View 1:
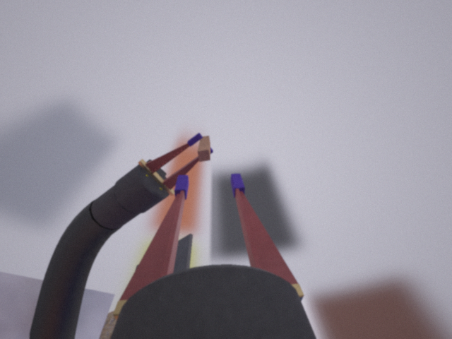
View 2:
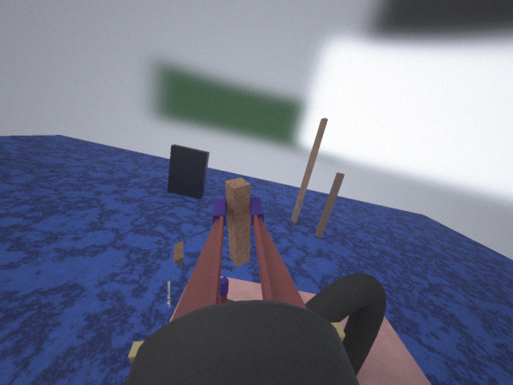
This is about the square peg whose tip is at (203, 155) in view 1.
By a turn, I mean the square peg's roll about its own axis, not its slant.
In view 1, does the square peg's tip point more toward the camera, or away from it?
toward

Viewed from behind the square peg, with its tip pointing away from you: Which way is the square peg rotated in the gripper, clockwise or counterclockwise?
counterclockwise

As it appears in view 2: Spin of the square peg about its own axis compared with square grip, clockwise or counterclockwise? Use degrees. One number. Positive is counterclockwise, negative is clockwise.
27.9
